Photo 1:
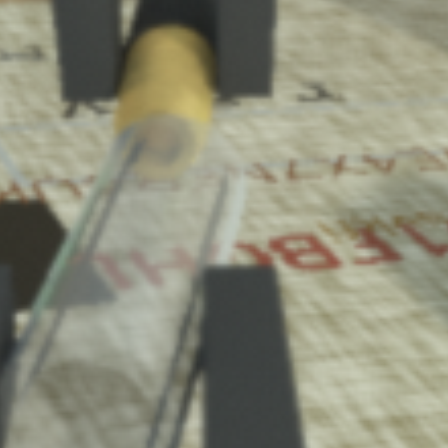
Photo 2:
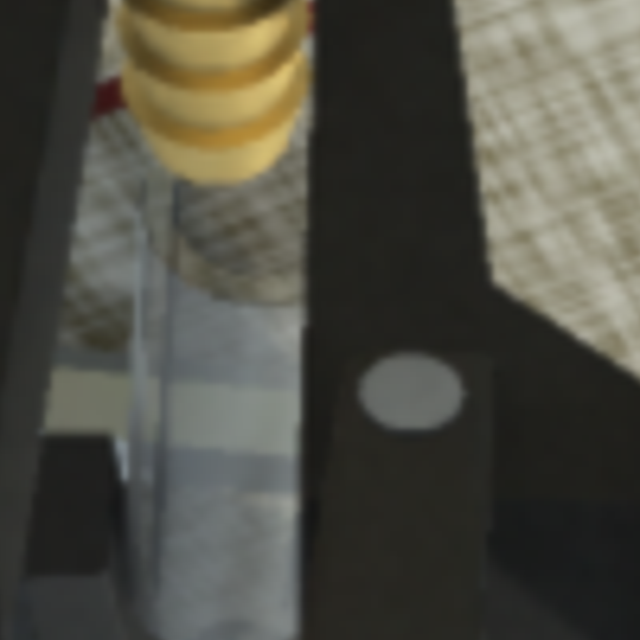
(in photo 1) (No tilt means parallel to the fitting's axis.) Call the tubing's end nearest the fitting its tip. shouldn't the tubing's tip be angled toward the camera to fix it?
yes
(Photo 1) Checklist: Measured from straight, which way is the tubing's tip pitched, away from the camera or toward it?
The tip is pitched 2° away from the camera.
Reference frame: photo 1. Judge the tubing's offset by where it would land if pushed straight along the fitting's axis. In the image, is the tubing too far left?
No
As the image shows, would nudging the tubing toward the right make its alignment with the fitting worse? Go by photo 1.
Yes
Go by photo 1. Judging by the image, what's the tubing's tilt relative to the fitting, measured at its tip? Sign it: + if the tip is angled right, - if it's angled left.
5°
